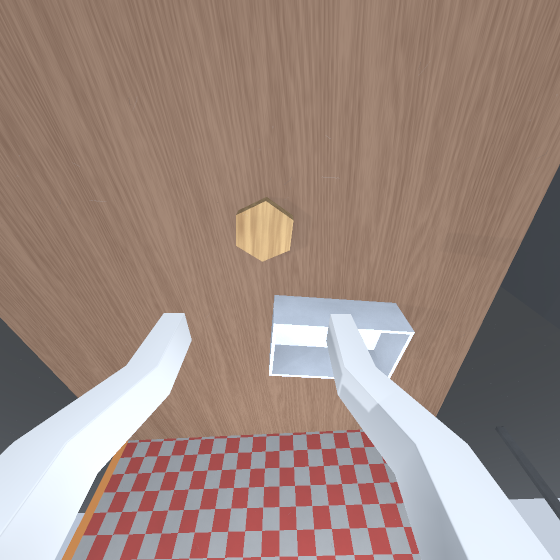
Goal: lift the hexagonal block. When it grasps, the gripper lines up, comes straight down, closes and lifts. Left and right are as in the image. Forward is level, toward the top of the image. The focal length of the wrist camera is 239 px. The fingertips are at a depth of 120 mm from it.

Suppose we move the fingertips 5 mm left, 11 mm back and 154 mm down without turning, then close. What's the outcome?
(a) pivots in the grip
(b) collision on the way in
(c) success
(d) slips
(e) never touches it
c
